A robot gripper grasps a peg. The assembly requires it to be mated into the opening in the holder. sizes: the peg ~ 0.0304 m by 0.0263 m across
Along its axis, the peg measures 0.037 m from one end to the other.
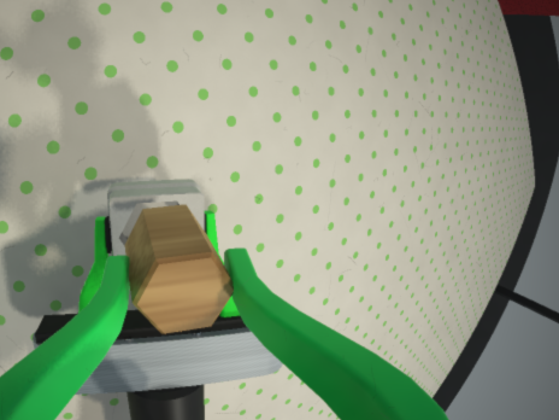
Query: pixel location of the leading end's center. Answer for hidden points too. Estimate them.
(165, 238)
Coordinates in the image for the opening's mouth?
(158, 235)
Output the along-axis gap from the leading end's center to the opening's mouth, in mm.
24 mm
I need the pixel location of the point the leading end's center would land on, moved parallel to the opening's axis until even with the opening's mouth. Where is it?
(160, 220)
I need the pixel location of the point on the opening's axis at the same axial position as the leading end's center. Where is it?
(163, 255)
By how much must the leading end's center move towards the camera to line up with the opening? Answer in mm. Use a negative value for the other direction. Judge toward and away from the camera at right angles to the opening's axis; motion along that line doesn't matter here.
-6
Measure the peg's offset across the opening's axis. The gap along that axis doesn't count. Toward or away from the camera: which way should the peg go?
Away from the camera
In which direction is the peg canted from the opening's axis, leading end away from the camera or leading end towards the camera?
towards
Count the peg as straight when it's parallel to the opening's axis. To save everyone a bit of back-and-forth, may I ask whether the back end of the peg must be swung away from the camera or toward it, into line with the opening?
Toward
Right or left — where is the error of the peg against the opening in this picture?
Right
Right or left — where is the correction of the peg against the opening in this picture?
Left
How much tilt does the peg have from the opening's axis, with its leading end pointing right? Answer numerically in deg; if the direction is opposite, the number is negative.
-1
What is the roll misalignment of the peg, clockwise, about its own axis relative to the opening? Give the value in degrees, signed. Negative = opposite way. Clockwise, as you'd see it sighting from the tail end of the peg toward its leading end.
-2
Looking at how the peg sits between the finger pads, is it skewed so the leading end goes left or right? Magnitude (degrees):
left, 8°
